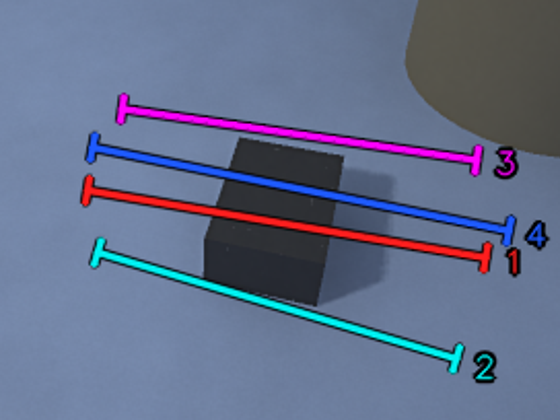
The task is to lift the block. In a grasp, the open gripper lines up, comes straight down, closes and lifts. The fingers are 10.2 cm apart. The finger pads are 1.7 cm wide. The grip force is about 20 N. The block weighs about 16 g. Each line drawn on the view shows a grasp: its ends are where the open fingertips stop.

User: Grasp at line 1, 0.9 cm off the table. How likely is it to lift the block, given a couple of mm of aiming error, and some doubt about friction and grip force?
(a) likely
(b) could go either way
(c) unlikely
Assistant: a
